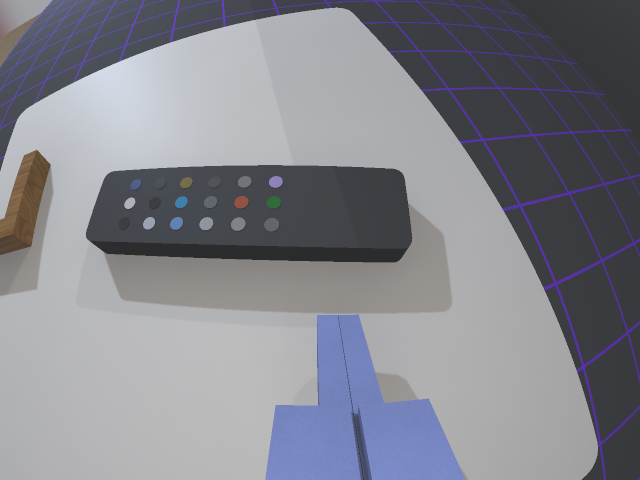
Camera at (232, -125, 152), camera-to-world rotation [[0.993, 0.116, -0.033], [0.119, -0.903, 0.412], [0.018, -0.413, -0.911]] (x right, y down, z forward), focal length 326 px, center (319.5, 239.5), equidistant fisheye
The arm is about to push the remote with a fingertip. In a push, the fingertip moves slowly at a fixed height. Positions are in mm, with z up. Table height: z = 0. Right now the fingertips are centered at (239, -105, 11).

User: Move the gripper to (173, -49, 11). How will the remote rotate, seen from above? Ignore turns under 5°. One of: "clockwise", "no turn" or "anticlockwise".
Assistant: no turn

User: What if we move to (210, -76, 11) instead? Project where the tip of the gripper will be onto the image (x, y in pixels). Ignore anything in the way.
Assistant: (279, 263)
